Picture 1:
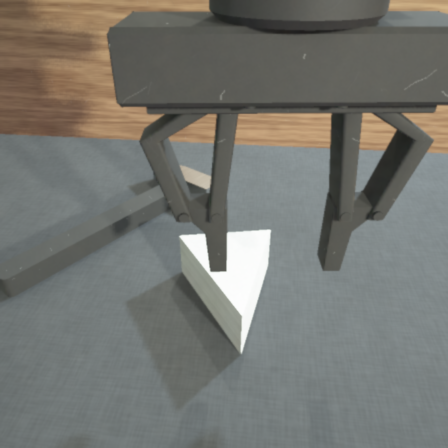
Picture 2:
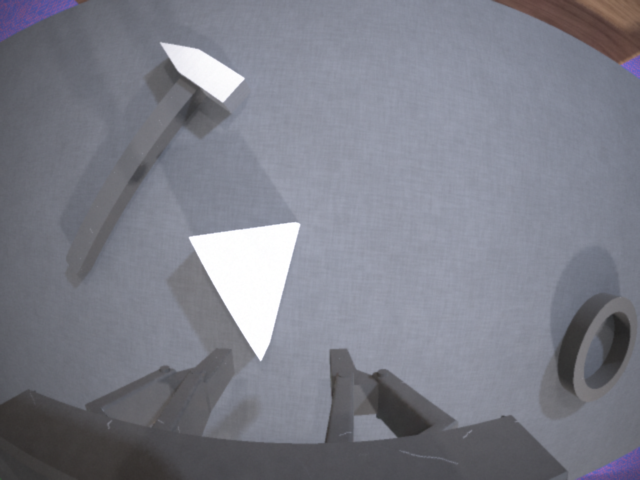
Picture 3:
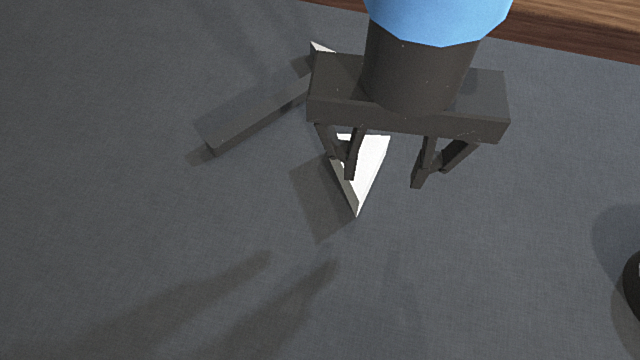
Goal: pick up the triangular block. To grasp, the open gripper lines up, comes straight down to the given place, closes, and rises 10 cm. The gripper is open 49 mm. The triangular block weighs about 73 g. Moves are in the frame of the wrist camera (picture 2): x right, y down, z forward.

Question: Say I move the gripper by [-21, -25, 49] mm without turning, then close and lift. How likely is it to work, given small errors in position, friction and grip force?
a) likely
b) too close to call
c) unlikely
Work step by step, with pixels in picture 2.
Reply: Open fingertips: [220, 296] and [294, 296]
Their height above the table: 10 mm
Way in: clear.
The fingers overlap it by 22 mm from their tips.
Width at the pads: 34 mm
Once gripped, the pads press on it about 20° from head-on.
Weight: about 73 g
Center of mass: [252, 272], 17 mm horizontally from the middle of where it's gripped
The pads can hold that.
Answer: a
